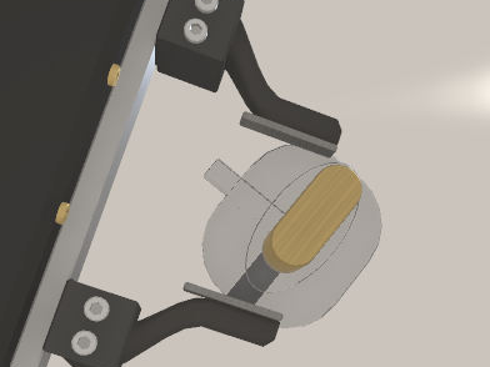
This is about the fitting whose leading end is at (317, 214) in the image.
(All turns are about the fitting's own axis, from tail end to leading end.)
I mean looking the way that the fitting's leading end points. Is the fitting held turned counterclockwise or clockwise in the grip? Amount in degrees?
counterclockwise, 21°

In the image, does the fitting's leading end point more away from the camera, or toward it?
toward

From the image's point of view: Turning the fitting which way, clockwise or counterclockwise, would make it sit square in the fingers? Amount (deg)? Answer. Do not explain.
counterclockwise, 21°

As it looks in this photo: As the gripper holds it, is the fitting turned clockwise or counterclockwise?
clockwise
